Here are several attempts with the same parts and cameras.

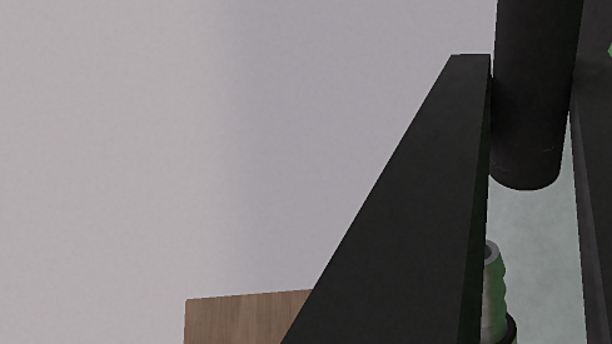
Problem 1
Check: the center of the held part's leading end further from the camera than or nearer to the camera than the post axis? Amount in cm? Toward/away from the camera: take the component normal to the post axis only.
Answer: 0.75 cm further
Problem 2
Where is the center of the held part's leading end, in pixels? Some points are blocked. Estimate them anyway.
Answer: (523, 167)
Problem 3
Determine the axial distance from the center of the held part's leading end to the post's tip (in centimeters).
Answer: 1.03

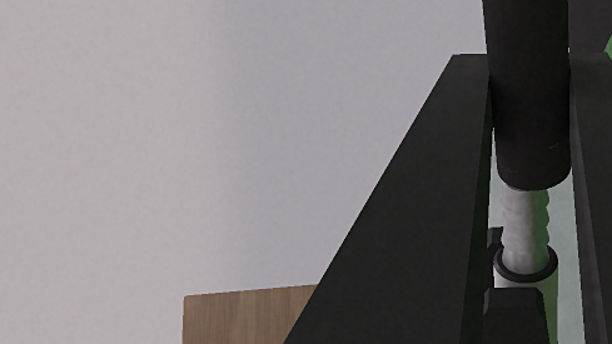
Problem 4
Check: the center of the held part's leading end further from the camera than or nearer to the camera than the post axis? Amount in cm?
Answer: 0.07 cm nearer
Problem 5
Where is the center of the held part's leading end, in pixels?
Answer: (534, 167)
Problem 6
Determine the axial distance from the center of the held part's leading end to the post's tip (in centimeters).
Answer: 0.28

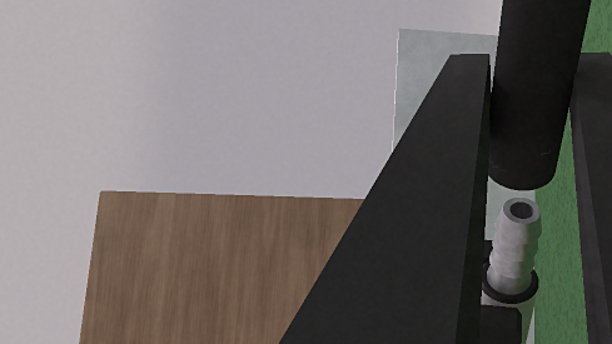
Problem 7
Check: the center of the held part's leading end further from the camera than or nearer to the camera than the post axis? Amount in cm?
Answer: 0.08 cm nearer
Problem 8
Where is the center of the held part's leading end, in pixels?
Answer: (519, 165)
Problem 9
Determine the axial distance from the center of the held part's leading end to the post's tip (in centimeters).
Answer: 1.00

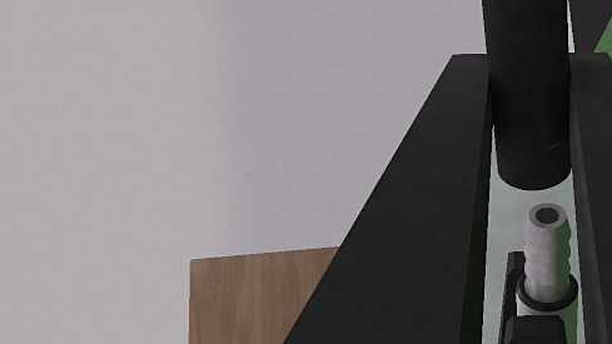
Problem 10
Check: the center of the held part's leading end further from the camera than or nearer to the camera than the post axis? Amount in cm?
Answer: 0.10 cm nearer
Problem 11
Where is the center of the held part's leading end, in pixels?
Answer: (534, 168)
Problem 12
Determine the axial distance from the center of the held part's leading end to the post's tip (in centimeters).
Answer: 1.07

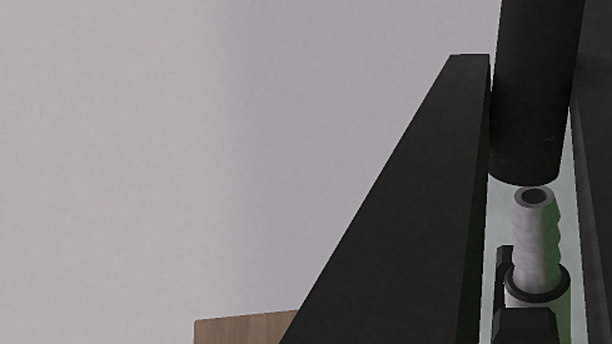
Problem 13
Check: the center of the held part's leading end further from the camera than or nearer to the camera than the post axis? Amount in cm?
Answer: 0.06 cm further
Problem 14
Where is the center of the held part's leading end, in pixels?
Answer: (521, 169)
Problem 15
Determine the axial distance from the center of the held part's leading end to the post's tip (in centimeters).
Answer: 0.47
